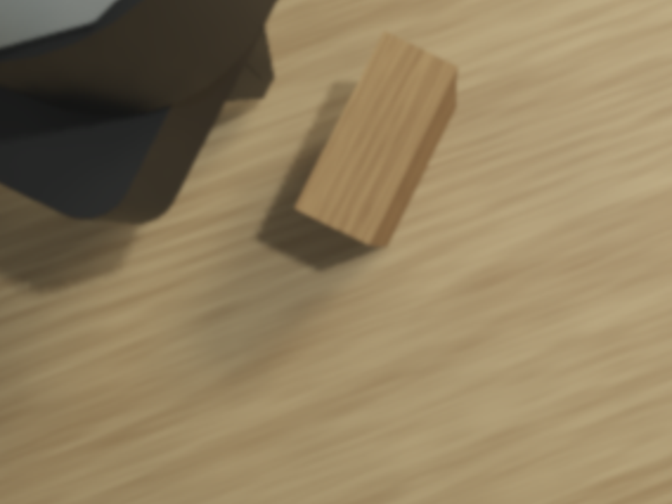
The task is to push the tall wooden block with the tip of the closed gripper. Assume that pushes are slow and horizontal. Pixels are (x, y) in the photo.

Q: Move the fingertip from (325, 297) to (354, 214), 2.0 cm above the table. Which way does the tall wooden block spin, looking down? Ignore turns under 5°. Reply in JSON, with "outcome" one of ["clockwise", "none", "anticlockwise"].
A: {"outcome": "none"}
